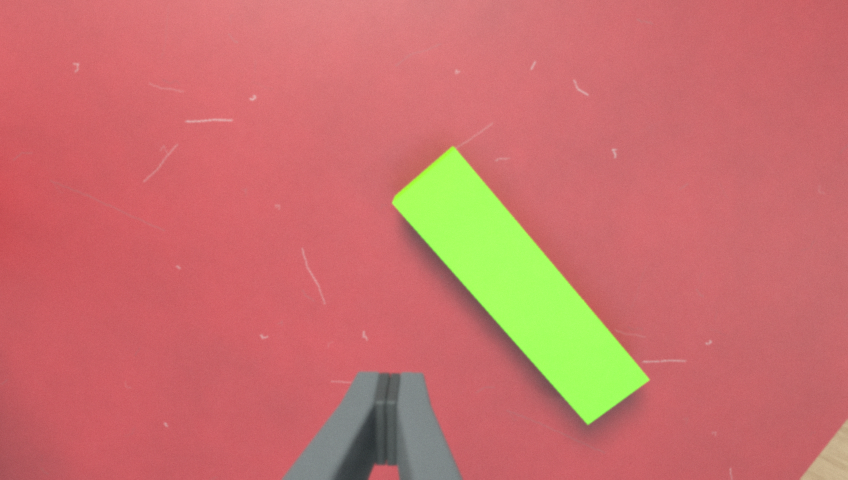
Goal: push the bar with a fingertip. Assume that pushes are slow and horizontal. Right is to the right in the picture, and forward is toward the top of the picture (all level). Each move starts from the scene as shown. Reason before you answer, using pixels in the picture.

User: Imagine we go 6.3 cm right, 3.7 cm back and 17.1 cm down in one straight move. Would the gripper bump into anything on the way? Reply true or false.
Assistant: Path of the gripper's tip: [390, 401] to [523, 311]
Height above the table: 14.7 cm to -2.4 cm
After 13.6 cm, a finger hits the bar at [509, 308].
Answer: true

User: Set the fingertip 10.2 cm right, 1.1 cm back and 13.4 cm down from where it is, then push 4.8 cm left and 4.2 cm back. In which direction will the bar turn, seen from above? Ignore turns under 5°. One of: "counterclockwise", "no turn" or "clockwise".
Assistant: Center of mass: [521, 287]
Path: [615, 287] to [515, 364]
Looking along the push, its line passes 3.0 cm left of the center of mass.
Pushing on the left turns it clockwise.
Answer: clockwise

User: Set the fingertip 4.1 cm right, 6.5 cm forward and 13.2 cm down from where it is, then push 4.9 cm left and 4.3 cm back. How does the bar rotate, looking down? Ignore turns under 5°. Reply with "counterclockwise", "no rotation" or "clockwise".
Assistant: Center of mass: [521, 287]
Path: [498, 132] to [393, 222]
Looking along the push, its line passes 6.7 cm right of the center of mass.
Pushing on the right turns it counterclockwise.
Answer: counterclockwise
